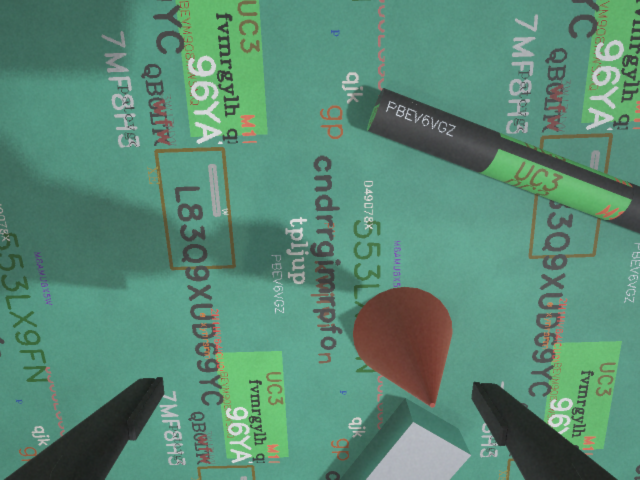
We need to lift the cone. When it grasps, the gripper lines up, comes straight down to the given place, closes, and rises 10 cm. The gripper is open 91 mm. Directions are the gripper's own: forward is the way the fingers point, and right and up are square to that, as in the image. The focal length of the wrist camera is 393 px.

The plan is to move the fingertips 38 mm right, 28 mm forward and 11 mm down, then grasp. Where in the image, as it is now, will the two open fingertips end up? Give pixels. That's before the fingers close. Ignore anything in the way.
(298, 366) and (544, 370)

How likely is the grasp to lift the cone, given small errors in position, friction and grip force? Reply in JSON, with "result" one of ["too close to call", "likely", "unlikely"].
{"result": "likely"}
